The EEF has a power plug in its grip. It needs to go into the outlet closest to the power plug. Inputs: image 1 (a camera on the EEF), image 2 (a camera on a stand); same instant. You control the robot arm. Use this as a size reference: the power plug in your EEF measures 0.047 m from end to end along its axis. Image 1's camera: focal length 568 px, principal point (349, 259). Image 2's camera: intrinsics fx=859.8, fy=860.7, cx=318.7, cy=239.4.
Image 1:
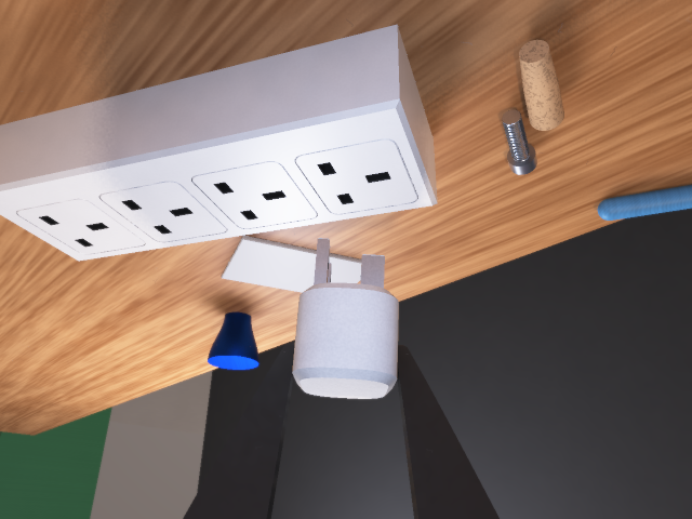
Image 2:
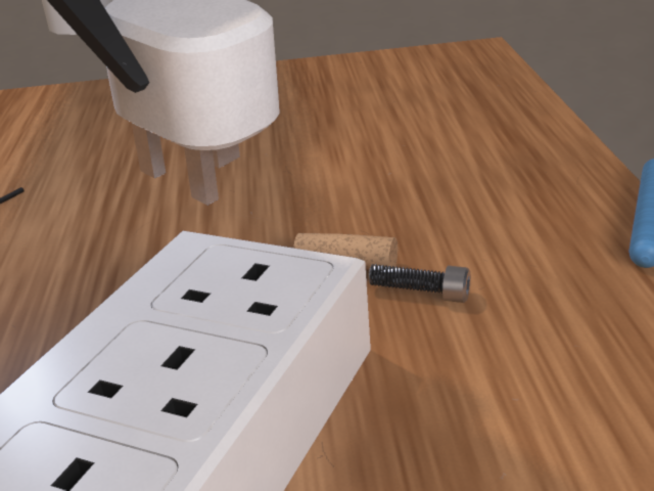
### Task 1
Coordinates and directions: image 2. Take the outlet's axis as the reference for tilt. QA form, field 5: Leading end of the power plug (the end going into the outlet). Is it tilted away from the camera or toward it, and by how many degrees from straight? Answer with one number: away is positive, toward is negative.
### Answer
5.4°
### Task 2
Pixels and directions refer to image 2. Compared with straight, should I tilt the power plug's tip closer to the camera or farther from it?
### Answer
Closer to the camera.
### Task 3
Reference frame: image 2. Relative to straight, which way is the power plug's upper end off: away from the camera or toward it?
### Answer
Its upper end is off toward the camera.
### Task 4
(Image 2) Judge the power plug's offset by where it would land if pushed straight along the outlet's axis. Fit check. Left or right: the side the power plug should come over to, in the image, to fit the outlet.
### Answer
Right
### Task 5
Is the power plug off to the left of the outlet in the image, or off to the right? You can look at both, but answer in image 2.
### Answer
It's off to the left.
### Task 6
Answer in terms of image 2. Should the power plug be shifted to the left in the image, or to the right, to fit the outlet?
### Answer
It should be shifted to the right.
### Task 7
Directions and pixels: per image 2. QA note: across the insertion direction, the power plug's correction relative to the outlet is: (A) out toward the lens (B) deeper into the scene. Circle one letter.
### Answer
A
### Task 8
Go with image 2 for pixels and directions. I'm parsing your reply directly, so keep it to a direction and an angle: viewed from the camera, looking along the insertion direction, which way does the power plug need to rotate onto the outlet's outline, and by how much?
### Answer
counterclockwise 19.0°
